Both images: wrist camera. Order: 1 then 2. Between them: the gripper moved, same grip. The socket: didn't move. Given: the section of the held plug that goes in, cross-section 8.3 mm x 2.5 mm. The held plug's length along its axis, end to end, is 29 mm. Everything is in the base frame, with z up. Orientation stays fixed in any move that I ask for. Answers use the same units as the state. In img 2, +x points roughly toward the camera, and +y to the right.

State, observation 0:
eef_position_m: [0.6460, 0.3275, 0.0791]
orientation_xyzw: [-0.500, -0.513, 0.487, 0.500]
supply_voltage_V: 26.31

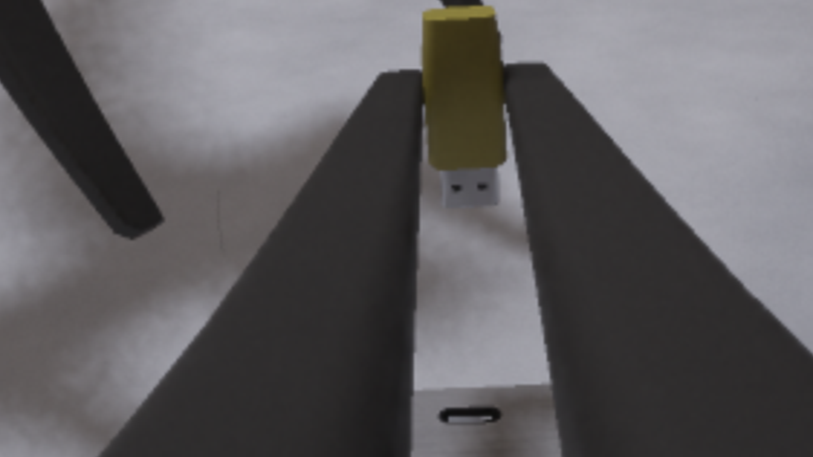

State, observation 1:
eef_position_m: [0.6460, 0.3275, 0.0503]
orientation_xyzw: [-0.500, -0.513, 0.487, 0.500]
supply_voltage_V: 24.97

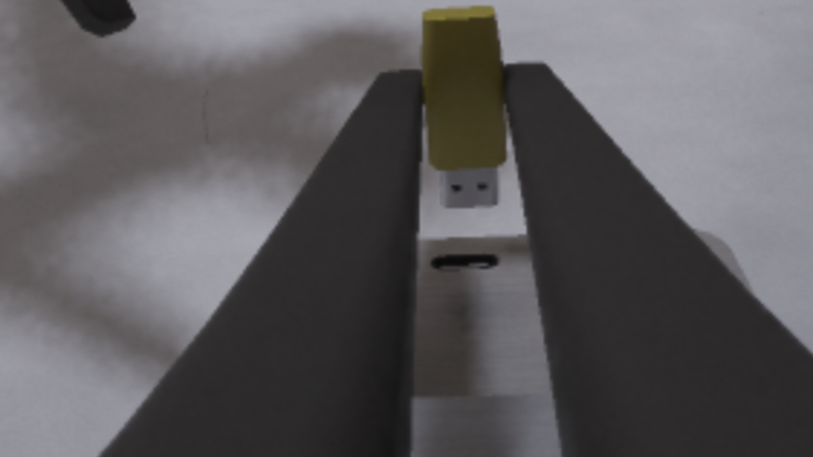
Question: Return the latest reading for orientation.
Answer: [-0.500, -0.513, 0.487, 0.500]

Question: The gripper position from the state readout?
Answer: [0.6460, 0.3275, 0.0503]

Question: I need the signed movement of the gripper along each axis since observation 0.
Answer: [0.0000, 0.0000, -0.0288]

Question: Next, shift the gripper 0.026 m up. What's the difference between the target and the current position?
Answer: [0.0000, 0.0000, 0.0260]

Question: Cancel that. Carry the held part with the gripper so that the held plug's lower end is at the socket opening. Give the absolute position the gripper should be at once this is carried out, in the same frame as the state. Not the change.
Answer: [0.6498, 0.3263, 0.0430]
